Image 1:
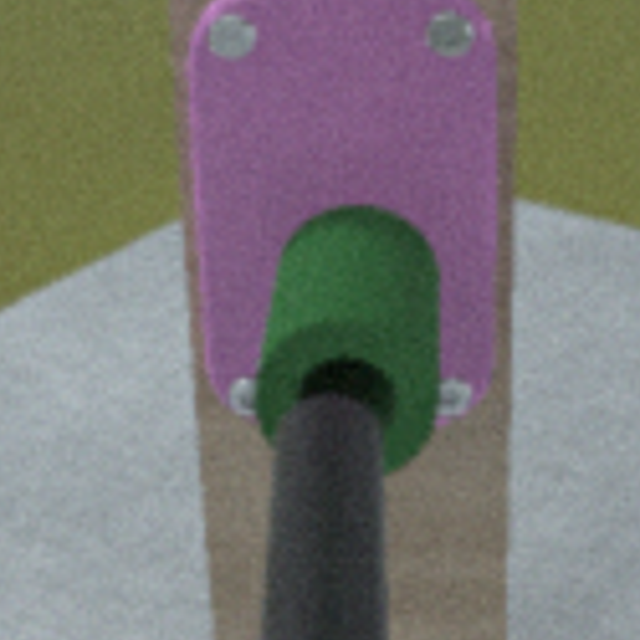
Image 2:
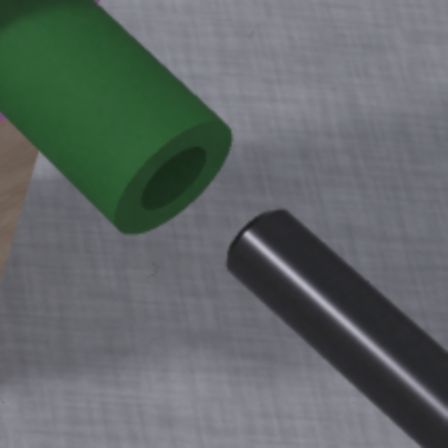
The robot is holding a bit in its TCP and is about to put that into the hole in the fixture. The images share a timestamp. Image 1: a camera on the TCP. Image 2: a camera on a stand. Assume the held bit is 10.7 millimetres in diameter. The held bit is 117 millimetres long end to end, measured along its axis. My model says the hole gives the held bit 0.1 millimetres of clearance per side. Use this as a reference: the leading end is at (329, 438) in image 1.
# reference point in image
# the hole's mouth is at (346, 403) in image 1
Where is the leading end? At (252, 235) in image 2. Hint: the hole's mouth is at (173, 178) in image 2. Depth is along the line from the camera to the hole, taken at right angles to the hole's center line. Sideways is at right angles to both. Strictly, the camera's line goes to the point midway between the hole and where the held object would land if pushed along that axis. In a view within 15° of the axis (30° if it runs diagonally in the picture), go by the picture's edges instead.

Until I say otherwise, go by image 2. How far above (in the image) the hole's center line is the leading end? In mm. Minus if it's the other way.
2
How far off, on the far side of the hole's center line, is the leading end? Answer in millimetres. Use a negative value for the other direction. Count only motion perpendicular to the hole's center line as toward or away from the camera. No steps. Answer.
-3
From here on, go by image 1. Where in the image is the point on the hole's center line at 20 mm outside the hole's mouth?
(336, 500)
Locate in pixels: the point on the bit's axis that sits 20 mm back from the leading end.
(326, 546)
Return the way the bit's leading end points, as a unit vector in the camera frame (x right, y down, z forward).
[-0.04, -0.55, 0.84]
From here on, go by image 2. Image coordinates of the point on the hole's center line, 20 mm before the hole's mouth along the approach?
(280, 281)
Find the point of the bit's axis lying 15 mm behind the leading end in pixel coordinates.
(339, 314)
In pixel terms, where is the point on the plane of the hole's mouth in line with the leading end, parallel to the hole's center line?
(175, 161)
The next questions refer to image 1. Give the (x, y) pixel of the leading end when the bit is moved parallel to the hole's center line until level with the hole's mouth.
(336, 371)
